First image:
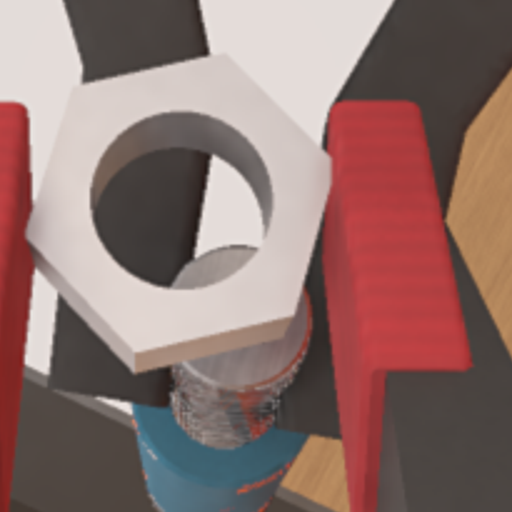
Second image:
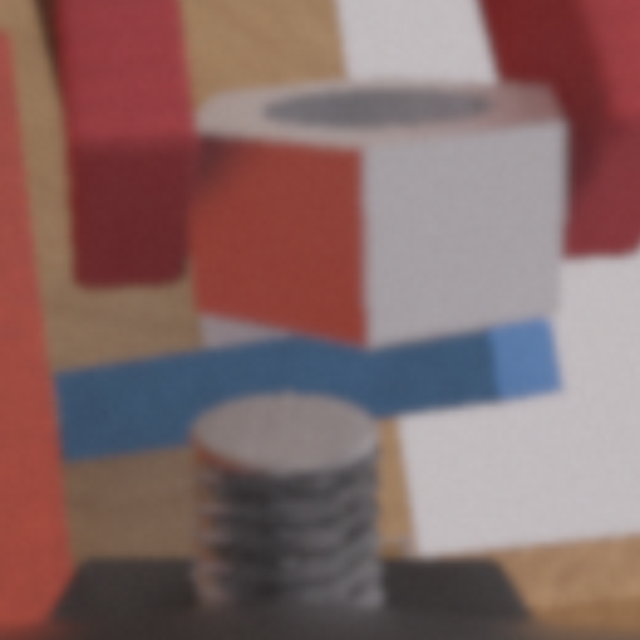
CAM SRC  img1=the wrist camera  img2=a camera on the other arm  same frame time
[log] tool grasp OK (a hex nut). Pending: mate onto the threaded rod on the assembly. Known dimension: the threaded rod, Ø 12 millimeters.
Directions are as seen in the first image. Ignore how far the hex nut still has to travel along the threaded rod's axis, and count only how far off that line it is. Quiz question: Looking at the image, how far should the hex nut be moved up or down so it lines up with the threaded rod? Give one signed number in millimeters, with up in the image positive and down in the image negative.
-4.7 mm
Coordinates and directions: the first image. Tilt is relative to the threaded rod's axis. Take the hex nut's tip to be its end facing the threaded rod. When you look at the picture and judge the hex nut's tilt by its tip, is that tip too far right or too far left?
The tip is too far left.
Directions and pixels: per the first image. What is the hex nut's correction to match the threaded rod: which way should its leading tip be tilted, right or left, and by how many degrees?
Right, 2 degrees
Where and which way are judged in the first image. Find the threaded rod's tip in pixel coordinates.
(238,316)
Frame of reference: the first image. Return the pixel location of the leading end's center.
(177,230)
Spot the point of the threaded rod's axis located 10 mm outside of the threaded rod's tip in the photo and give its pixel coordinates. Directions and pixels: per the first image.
(242,293)
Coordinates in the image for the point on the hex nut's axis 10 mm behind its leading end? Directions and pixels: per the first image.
(181,200)
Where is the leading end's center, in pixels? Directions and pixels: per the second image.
(380,284)
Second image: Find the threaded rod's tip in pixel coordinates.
(284,426)
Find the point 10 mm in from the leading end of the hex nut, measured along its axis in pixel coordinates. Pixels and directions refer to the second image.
(376,110)
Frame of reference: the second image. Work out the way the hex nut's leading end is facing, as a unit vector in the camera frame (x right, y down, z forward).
[0.04, 0.96, 0.27]
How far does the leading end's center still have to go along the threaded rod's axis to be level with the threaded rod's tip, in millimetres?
10.1 mm
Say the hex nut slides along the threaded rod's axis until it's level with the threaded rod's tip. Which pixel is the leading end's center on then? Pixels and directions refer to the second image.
(379,450)
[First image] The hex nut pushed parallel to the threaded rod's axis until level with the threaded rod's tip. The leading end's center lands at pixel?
(177,256)
